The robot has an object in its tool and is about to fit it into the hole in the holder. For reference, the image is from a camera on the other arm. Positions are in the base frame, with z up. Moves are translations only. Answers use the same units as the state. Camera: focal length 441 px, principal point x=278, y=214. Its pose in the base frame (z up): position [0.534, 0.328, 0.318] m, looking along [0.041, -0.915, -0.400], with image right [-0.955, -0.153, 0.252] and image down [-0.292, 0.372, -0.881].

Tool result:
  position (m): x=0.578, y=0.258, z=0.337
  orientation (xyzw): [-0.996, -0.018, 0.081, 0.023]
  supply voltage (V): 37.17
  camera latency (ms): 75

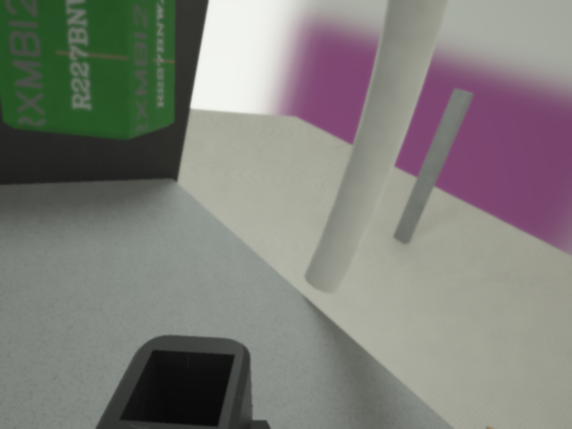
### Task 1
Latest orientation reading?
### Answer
[-0.996, -0.018, 0.081, 0.023]
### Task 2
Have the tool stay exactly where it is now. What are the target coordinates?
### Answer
x=0.578, y=0.258, z=0.337
